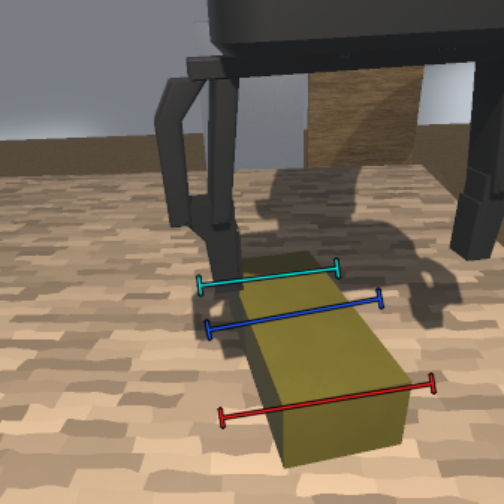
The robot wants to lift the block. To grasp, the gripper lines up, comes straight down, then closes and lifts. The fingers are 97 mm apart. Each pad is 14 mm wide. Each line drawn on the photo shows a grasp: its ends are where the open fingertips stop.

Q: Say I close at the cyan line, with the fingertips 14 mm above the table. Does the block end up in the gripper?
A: No
